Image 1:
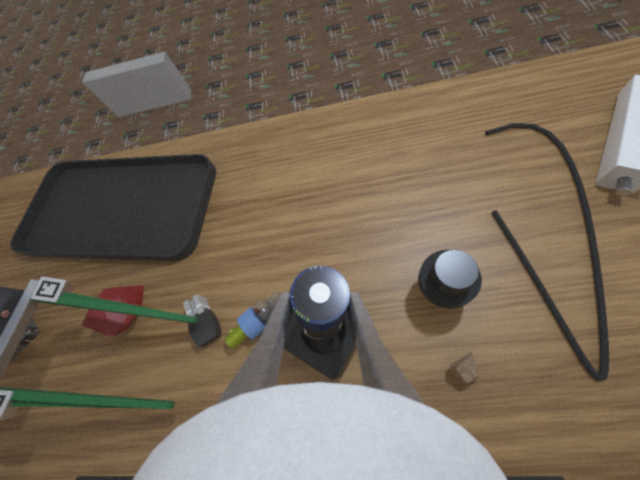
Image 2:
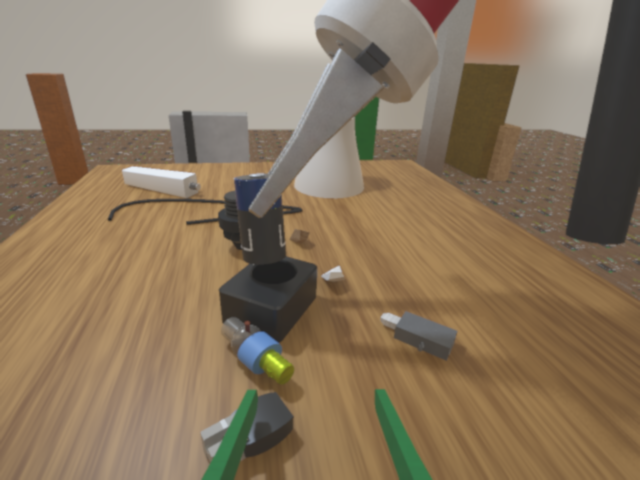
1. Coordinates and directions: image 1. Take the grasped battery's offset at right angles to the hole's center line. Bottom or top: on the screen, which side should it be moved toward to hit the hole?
bottom
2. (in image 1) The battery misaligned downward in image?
No
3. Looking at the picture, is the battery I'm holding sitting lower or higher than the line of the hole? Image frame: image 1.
higher
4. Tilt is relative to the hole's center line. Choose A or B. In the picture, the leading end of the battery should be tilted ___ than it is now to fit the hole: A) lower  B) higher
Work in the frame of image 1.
B
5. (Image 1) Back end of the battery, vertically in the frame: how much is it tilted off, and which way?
4°, up
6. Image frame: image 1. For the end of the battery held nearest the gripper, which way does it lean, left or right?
right
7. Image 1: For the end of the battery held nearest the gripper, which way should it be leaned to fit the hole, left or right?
left
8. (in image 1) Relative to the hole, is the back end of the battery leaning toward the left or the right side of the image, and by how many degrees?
Toward the right side, 10 degrees
